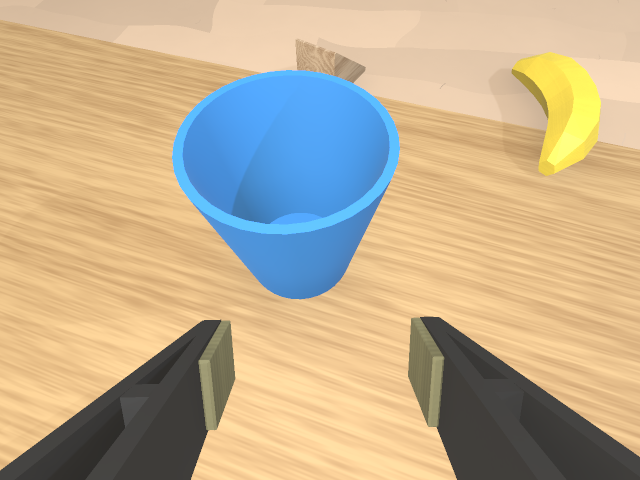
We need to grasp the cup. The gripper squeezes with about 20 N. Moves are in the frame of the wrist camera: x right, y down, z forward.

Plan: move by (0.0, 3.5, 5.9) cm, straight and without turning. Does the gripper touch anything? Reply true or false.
false

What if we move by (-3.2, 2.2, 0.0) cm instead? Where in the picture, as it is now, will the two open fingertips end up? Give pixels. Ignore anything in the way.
(107, 437) and (282, 434)

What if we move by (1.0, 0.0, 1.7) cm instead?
(280, 331) and (427, 329)

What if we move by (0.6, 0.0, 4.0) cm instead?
(276, 315) and (397, 313)

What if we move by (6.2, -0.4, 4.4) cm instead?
(424, 303) and (541, 302)

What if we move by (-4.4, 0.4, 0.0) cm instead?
(63, 365) and (239, 362)

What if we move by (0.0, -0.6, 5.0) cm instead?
(264, 294) and (377, 292)
